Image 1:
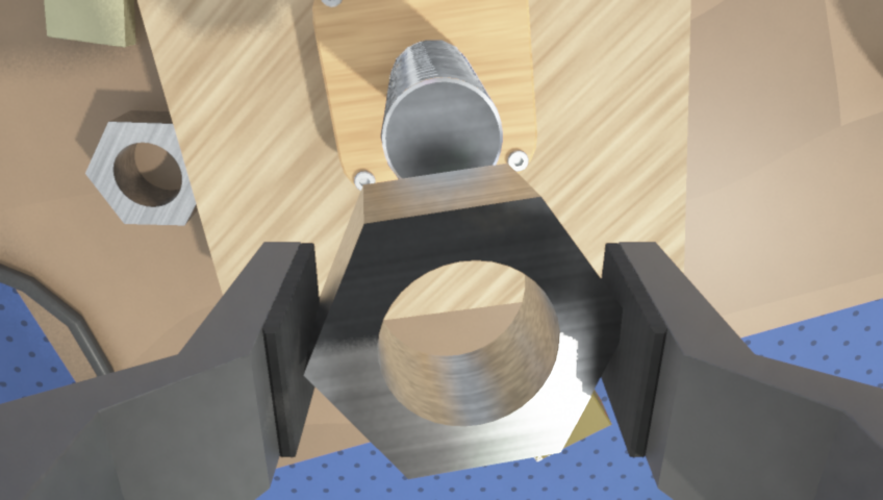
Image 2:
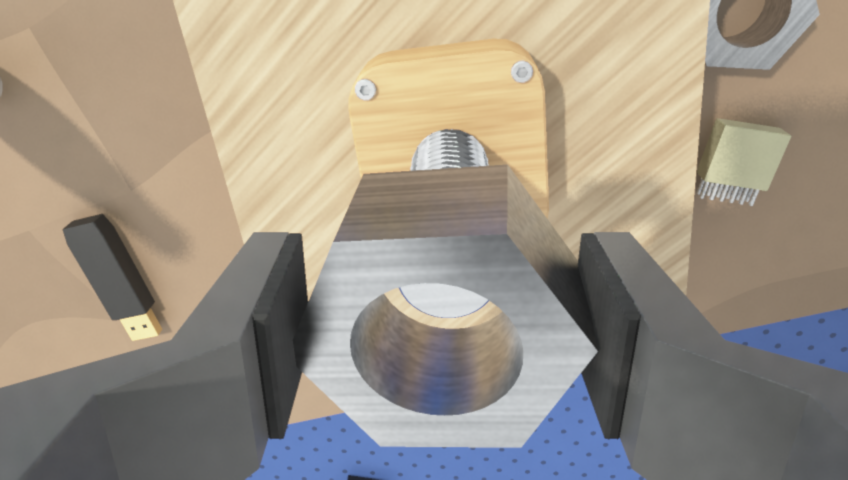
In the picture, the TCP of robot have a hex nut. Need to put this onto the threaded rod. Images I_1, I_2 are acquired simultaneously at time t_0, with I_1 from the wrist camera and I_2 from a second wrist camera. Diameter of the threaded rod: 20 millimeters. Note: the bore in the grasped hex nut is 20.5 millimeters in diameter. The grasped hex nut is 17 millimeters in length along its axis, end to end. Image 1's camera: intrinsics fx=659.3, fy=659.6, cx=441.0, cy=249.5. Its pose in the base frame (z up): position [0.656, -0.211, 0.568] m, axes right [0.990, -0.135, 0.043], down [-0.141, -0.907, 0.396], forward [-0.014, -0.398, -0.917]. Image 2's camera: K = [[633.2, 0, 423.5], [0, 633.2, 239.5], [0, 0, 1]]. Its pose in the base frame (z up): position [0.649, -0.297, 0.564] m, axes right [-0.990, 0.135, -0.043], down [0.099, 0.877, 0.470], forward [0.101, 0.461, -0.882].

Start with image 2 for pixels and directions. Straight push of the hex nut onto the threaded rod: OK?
Not yet. Swing the hex nut's back end 4° right and 4° to the near side, pivoting on its leading end. Shift the hex nut 14.7 mm to the far side. Then guide it straight on.
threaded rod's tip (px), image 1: (442, 140)
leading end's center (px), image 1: (450, 288)
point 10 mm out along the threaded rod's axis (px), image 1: (446, 157)
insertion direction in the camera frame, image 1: [-0.04, -0.40, 0.92]
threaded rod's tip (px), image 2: (447, 276)
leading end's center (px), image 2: (447, 271)
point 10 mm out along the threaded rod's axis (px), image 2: (447, 307)
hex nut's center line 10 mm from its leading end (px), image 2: (440, 316)
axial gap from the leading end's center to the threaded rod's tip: 22.8 mm
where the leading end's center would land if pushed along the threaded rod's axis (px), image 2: (448, 203)
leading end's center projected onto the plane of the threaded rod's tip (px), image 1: (443, 226)
